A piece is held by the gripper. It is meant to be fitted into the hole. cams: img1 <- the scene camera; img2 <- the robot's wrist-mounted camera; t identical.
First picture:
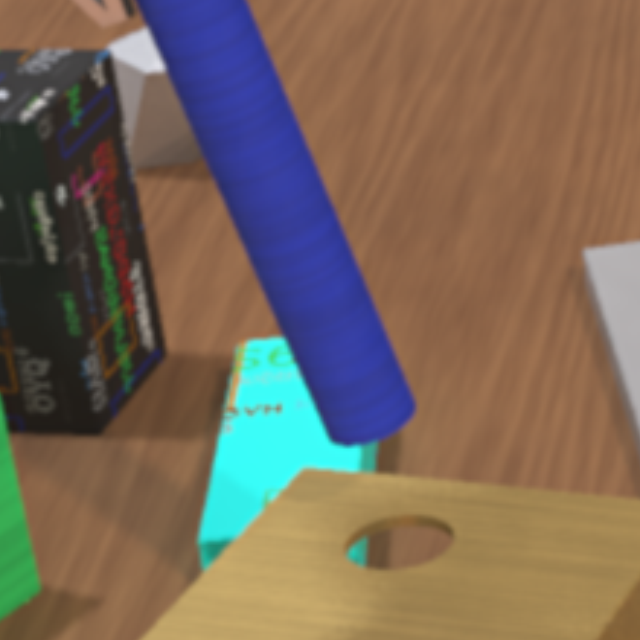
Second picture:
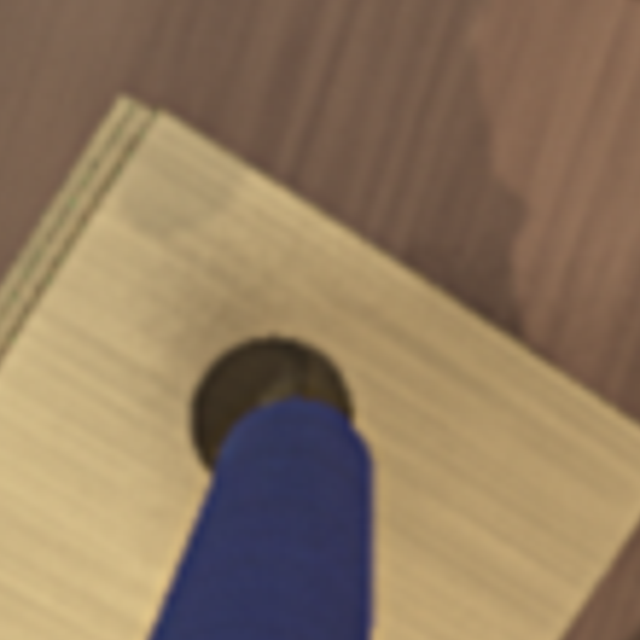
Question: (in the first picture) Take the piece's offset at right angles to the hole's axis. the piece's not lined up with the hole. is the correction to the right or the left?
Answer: to the right
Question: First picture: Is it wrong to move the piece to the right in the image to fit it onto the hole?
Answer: No
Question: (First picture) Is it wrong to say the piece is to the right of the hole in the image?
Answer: Yes
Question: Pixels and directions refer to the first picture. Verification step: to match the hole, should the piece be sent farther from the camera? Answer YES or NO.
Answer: YES
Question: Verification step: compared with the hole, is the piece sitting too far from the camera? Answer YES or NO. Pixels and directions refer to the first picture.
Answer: NO
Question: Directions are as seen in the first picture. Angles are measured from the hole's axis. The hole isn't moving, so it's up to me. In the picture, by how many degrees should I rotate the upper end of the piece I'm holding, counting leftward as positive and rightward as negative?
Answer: -13°
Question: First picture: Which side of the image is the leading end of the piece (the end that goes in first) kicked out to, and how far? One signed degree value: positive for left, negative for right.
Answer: -13°
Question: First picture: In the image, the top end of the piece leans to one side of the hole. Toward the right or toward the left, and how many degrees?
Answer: Toward the left, 13°
